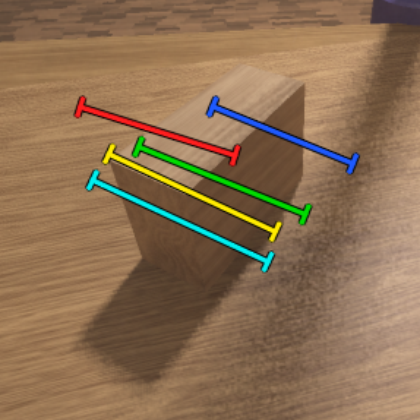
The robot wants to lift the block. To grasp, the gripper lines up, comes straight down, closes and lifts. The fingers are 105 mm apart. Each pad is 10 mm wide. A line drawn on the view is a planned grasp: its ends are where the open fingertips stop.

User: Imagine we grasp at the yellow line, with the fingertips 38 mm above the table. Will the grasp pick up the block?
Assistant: Yes
